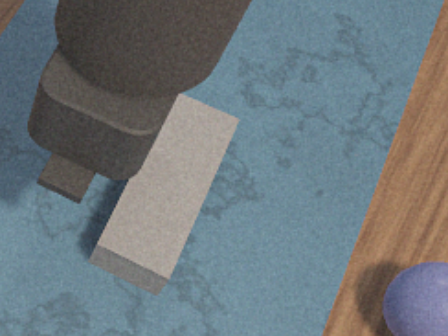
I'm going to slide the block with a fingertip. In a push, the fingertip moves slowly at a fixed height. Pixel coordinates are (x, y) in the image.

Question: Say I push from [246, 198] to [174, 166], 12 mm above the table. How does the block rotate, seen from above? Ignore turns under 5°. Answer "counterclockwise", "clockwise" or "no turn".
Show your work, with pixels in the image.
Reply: In the image, it goes mostly left.
The center of mass is at [165, 188].
The push's line passes above the center of mass.
Pushing left, above the center of mass, turns it counterclockwise.
Answer: counterclockwise
